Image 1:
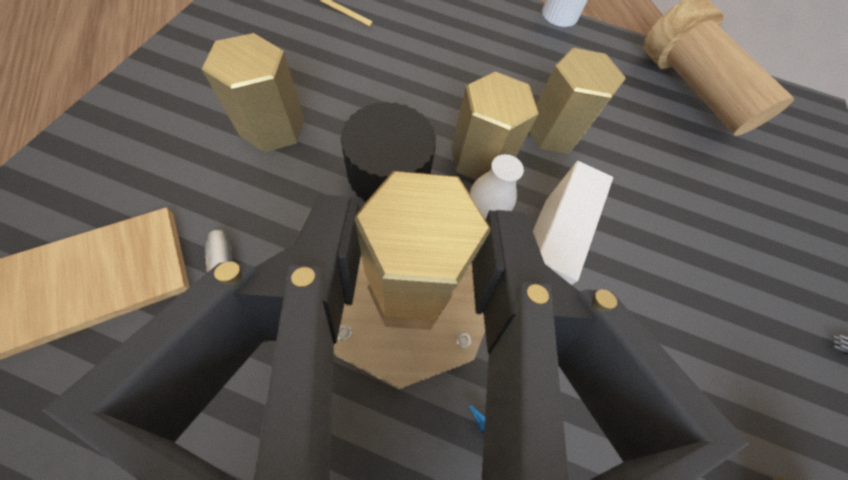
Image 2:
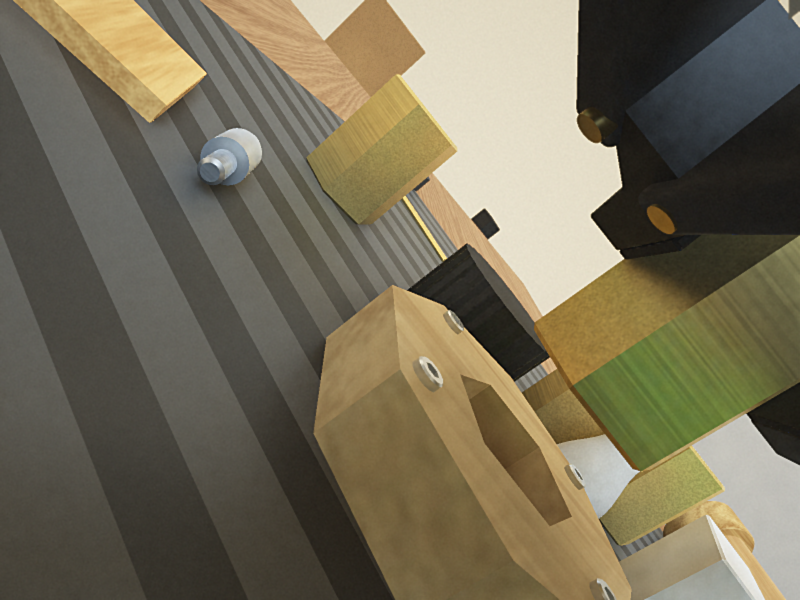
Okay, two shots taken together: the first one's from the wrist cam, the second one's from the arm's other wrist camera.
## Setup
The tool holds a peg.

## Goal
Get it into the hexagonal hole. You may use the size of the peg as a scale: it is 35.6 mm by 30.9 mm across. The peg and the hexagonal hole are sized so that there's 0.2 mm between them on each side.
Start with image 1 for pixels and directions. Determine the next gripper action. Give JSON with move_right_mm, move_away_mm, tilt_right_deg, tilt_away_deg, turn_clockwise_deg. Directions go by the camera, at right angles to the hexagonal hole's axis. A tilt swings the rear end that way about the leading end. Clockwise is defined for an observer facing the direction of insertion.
{"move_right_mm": 0.0, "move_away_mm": 0.0, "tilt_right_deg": 0, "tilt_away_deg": 0, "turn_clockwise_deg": 0}
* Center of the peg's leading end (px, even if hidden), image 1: (413, 277)
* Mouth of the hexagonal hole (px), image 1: (410, 290)
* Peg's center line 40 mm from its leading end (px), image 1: (422, 229)
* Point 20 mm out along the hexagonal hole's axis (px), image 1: (413, 274)
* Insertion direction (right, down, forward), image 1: [-0.09, 0.42, 0.90]
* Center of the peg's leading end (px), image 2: (588, 398)
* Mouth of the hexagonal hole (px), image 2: (515, 445)
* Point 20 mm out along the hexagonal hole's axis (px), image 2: (602, 389)
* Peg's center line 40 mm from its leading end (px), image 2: (786, 270)
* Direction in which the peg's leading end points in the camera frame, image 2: [-0.76, 0.60, 0.25]
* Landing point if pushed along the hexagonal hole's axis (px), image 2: (515, 445)
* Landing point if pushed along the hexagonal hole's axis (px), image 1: (410, 290)
